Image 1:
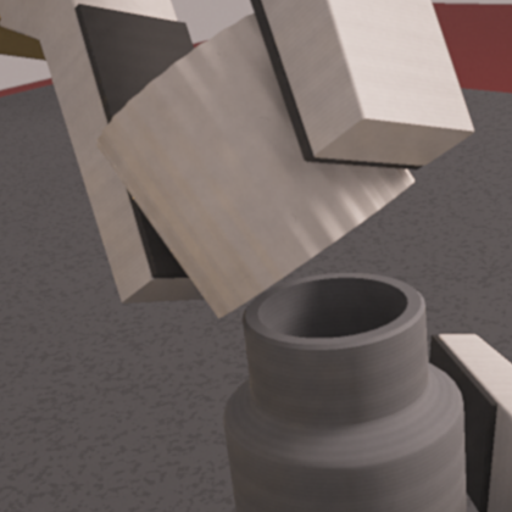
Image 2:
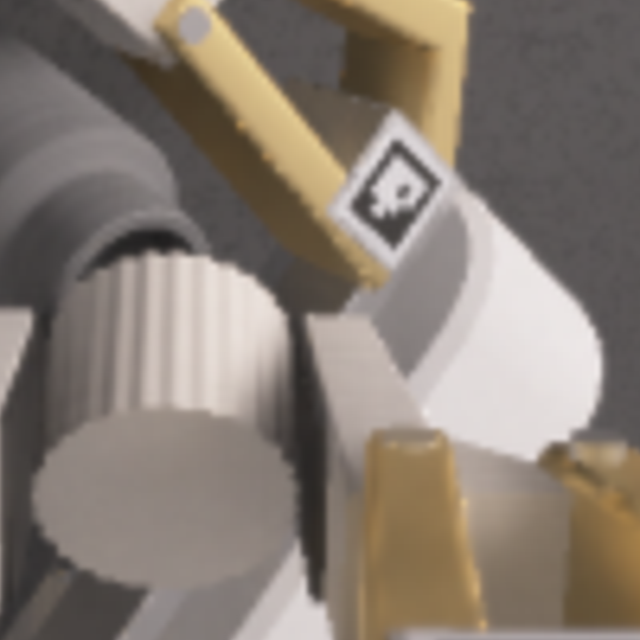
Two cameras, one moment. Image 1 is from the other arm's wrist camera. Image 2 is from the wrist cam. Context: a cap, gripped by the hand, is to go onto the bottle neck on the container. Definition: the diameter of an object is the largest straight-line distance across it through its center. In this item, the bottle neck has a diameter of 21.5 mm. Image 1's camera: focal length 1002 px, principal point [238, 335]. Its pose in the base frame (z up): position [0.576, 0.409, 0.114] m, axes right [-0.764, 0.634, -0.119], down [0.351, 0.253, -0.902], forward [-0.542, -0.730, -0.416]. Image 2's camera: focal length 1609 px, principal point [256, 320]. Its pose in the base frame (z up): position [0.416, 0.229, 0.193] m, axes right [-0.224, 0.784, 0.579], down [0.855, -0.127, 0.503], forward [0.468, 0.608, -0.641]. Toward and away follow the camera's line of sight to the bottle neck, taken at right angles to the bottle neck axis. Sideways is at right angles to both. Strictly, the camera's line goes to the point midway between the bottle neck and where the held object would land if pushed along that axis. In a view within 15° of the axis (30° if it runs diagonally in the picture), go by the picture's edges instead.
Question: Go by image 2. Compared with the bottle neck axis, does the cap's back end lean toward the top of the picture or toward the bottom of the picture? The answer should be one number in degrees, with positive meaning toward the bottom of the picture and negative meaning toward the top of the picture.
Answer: +29

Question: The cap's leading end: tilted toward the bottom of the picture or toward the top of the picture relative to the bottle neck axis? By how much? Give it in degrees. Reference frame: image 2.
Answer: up, 29°

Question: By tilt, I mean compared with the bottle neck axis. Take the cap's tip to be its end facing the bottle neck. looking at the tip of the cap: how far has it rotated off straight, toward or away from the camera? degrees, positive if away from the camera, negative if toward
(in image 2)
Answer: +18°

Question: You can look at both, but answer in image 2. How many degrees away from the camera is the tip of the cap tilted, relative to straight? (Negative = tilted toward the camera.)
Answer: 18°

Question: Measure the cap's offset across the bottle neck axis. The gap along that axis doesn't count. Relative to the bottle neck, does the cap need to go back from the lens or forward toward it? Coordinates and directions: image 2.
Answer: Forward toward the lens, 2 mm.

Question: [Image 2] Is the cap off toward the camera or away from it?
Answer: away
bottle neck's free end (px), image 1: [332, 306]
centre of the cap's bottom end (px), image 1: [315, 249]
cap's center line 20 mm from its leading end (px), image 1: [212, 103]
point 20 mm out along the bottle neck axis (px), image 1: [317, 139]
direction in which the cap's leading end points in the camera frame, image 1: [0.58, 0.81, 0.06]
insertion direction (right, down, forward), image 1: [0.12, 0.90, 0.42]
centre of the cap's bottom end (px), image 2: [170, 347]
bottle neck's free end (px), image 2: [133, 295]
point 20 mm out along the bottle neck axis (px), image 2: [233, 389]
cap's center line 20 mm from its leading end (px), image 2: [166, 477]
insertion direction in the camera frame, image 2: [-0.58, -0.50, 0.64]
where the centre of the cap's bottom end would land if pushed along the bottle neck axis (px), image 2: [132, 312]
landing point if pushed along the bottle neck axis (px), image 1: [320, 313]
